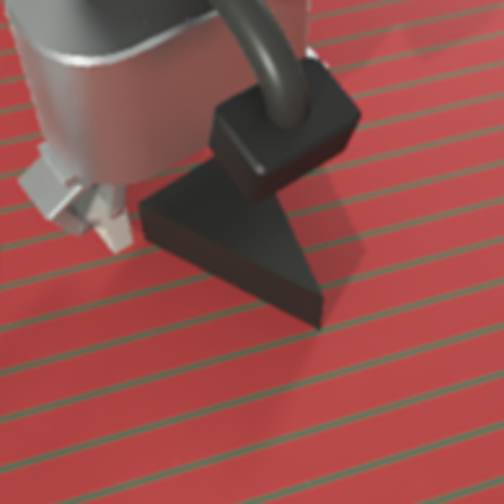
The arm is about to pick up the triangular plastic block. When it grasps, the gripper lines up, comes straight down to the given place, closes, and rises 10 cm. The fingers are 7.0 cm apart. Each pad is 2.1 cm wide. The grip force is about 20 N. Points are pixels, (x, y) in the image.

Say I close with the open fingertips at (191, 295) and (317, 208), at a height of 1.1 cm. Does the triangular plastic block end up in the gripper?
Yes
